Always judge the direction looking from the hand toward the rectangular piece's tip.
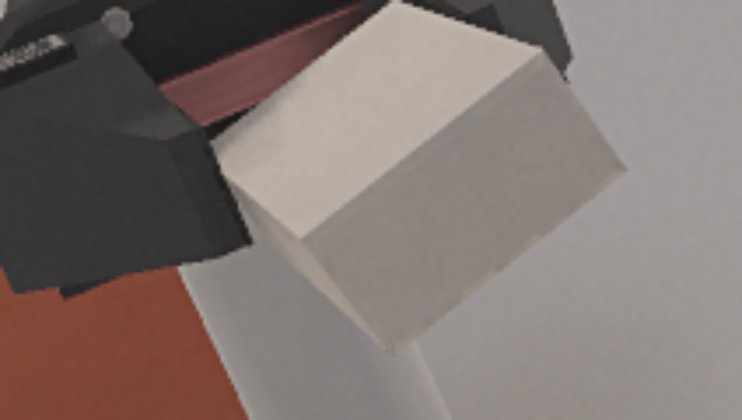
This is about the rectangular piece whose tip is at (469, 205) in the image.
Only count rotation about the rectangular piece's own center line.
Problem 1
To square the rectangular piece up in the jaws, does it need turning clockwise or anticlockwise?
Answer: anticlockwise
